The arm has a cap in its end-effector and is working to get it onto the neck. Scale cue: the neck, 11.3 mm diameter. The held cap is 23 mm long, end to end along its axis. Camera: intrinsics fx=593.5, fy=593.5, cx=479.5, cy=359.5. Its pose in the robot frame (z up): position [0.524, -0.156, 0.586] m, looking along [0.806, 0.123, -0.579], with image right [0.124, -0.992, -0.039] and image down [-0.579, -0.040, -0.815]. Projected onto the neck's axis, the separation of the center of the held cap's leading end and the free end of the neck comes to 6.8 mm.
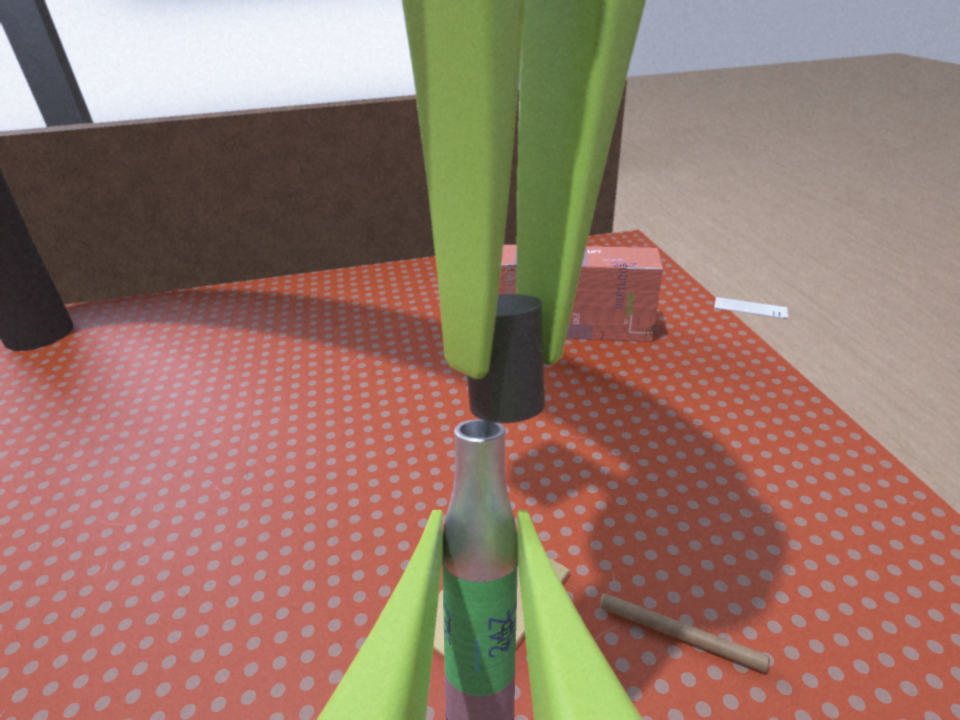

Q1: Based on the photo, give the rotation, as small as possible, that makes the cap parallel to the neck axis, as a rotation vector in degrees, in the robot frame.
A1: [3, 3, -1]
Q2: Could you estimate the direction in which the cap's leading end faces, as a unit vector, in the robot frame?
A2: [-0.25, -0.06, -0.97]
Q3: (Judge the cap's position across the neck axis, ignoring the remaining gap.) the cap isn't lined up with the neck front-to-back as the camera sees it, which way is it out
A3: forward, toward the camera
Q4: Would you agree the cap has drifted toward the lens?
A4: Yes
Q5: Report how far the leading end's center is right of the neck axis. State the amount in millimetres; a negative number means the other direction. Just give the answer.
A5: +6.0
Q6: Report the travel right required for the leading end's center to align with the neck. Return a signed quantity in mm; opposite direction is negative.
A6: -6.0
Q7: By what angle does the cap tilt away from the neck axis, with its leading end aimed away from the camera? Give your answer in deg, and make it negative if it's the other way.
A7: +3
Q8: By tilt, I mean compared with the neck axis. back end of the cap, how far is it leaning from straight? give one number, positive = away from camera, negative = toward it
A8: -3°
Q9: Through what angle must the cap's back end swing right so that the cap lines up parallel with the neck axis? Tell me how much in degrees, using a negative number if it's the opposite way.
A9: +4
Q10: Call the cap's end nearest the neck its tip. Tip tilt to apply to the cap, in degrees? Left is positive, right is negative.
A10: +4°
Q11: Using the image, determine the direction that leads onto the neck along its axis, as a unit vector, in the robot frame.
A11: [-0.30, 0.00, -0.95]
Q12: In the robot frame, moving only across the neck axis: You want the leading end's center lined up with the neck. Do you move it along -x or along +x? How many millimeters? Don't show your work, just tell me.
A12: 2.5 mm +x
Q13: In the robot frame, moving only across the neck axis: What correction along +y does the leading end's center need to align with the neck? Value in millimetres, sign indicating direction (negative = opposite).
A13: +6.3
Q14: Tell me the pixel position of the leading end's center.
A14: (507, 406)
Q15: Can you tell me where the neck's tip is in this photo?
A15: (479, 429)
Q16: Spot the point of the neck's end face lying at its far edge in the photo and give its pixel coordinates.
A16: (480, 419)
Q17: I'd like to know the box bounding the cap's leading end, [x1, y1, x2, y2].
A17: [470, 391, 545, 424]
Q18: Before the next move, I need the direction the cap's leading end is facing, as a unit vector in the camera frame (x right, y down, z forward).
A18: [0.07, 0.93, 0.35]
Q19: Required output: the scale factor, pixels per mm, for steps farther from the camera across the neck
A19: 1.9
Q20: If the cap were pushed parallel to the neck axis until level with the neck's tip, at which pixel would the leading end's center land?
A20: (507, 435)
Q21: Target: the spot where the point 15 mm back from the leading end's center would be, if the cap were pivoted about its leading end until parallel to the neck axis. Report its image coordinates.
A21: (508, 339)
